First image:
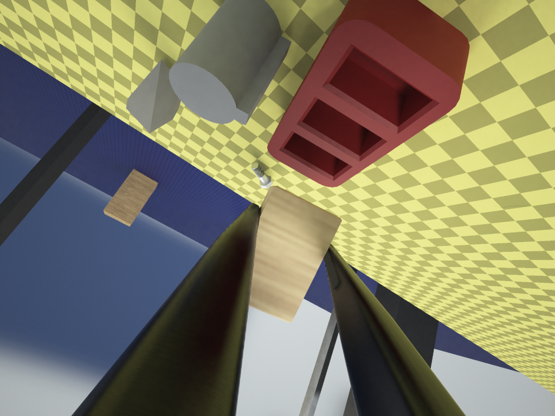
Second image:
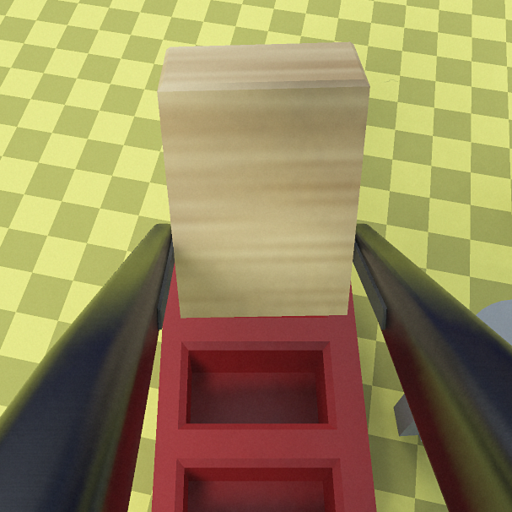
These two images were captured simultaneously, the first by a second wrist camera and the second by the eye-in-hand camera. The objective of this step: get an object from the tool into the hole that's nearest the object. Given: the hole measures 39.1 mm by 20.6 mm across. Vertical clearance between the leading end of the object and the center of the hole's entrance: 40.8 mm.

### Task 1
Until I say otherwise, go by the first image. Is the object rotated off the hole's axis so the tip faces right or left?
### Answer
right
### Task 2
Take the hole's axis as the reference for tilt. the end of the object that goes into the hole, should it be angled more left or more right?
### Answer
left
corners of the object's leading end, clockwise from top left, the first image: (272, 185), (277, 185), (340, 217), (329, 214)
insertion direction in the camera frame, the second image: [0.00, 0.55, 0.84]
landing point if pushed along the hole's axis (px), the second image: (256, 349)
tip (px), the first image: (305, 201)
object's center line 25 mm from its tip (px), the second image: (261, 204)
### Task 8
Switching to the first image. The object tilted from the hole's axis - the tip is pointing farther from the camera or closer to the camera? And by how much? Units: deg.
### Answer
22° closer
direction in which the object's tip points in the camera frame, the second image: [0.03, 0.82, 0.57]
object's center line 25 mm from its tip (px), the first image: (283, 244)
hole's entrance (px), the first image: (339, 132)
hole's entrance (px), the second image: (256, 383)
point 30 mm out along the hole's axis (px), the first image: (321, 177)
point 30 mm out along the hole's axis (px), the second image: (260, 347)
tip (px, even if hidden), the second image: (262, 290)
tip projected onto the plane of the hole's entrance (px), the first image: (330, 141)
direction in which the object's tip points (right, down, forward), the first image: [0.44, -0.90, 0.00]
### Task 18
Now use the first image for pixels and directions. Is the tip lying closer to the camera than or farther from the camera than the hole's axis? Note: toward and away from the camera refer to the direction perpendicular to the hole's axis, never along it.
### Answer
farther
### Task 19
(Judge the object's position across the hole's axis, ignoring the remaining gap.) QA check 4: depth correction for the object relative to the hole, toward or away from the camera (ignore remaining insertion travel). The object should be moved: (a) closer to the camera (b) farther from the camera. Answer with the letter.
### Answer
a
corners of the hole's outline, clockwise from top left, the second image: (188, 348), (323, 348), (329, 421), (185, 421)
